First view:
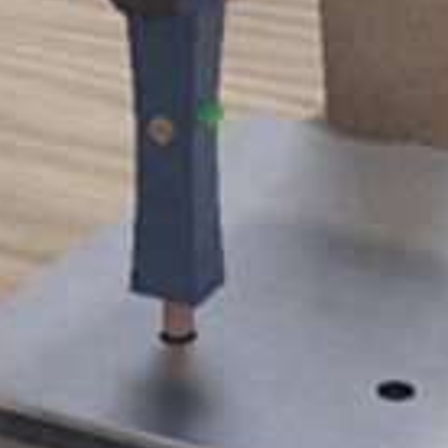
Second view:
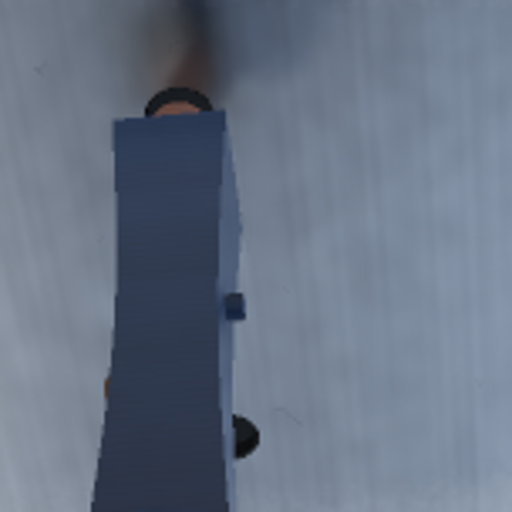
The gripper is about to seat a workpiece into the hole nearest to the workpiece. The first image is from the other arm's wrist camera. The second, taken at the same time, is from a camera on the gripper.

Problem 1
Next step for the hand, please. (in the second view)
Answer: It's lined up and straight, so guide it straight in.
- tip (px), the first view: [178, 328]
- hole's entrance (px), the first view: [178, 335]
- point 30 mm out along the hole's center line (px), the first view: [177, 90]
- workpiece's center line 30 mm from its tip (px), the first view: [176, 82]
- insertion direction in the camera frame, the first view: [-0.07, 0.92, 0.38]
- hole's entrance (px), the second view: [179, 117]
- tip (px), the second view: [179, 126]
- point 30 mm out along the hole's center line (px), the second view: [173, 441]
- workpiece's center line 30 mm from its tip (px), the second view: [173, 449]
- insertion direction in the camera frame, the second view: [-0.03, -0.72, 0.69]
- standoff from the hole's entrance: 1 mm
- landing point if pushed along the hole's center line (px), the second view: [179, 117]
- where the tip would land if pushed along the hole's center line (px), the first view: [178, 335]
